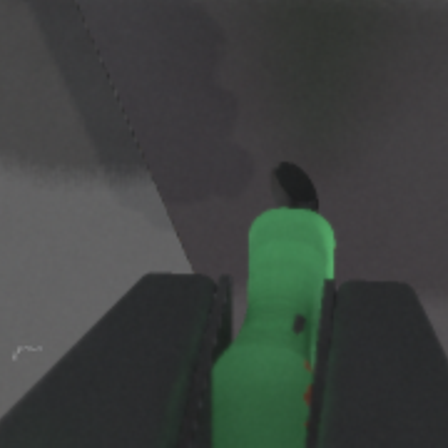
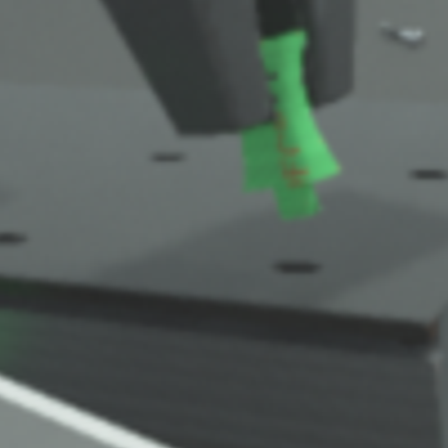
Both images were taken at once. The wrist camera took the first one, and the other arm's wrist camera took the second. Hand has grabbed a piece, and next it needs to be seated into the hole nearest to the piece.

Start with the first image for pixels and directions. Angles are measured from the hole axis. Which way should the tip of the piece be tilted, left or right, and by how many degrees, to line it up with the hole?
Left, 2 degrees
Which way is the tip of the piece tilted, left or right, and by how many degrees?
Right, 2 degrees
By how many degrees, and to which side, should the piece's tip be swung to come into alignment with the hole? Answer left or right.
2 degrees, left
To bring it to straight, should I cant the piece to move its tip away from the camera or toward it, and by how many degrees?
Tip toward the camera, 14°
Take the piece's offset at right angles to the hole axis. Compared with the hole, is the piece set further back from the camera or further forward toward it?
Further back
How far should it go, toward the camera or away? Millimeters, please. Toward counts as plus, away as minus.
+1.2 mm
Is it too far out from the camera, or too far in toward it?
Too far out from the camera, 1.2 mm.
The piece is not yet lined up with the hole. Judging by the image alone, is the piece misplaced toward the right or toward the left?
Toward the right
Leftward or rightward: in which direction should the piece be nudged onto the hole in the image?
Leftward
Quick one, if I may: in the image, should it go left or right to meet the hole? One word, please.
left
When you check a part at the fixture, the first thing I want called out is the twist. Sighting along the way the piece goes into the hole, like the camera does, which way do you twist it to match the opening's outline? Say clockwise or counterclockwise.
counterclockwise
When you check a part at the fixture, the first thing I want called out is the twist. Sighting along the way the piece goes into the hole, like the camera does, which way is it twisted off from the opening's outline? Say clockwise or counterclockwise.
clockwise
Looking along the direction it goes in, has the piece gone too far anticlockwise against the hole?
No
